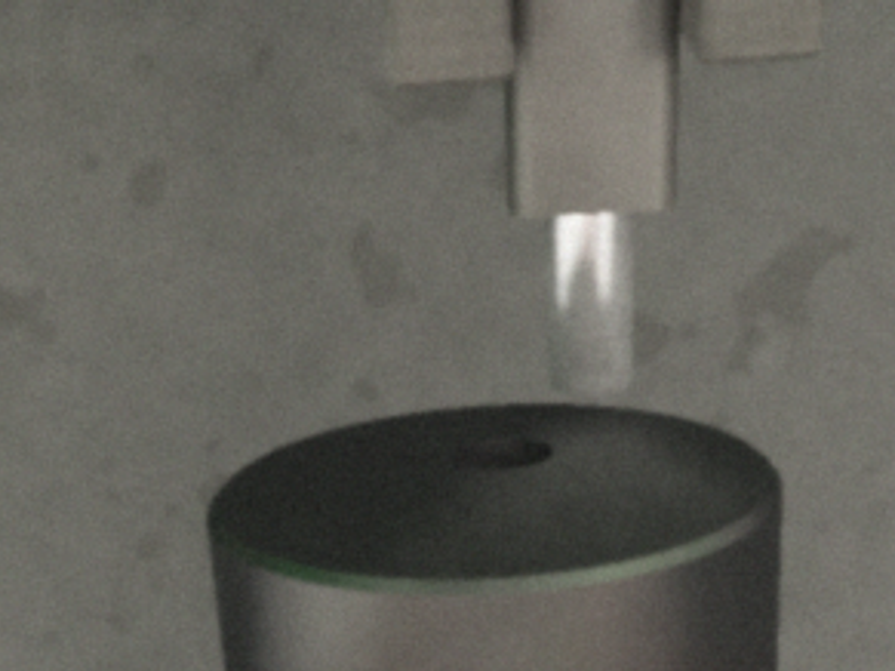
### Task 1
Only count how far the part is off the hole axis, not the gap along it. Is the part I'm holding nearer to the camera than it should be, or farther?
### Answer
It's farther than it should be.

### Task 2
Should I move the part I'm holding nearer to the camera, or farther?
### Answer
I should move it nearer.

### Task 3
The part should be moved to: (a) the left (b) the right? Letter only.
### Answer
a
